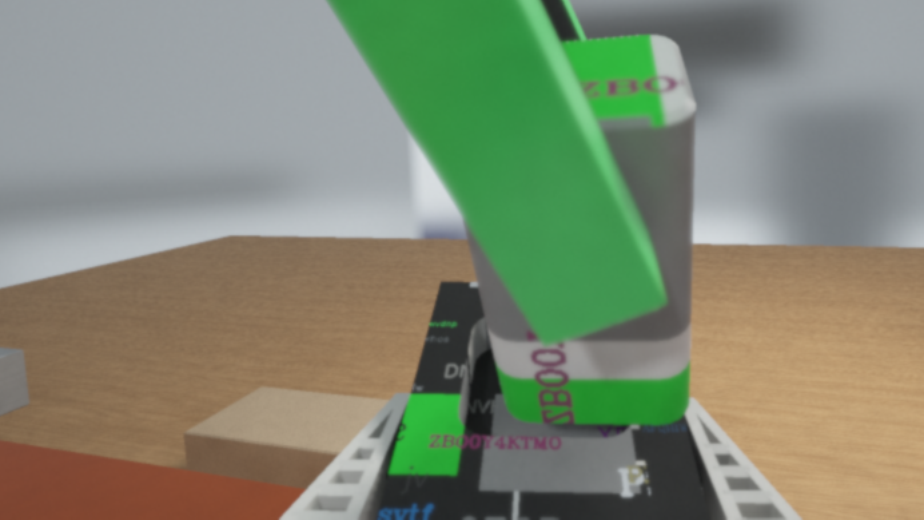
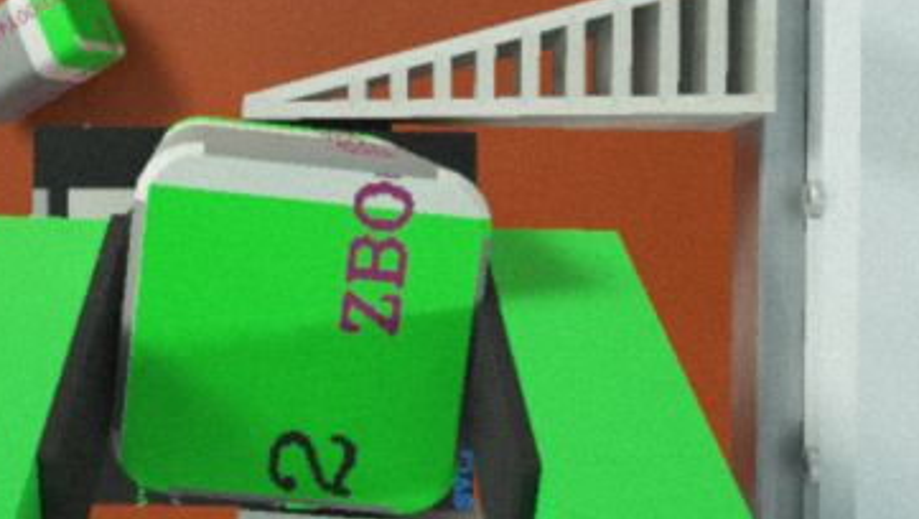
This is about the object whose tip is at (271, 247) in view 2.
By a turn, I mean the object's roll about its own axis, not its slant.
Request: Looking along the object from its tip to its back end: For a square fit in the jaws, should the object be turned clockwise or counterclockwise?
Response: clockwise
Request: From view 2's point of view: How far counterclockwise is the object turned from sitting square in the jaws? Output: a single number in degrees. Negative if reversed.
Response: -5
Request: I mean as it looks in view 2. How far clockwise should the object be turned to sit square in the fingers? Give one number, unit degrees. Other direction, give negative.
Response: -5
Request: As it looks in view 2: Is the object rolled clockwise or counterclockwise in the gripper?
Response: clockwise
